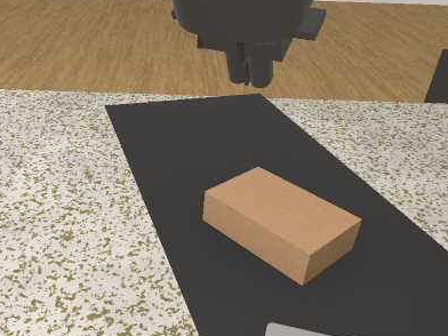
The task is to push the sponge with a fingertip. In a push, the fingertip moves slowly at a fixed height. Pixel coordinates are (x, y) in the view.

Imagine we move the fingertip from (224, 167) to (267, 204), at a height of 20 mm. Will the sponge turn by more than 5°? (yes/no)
no
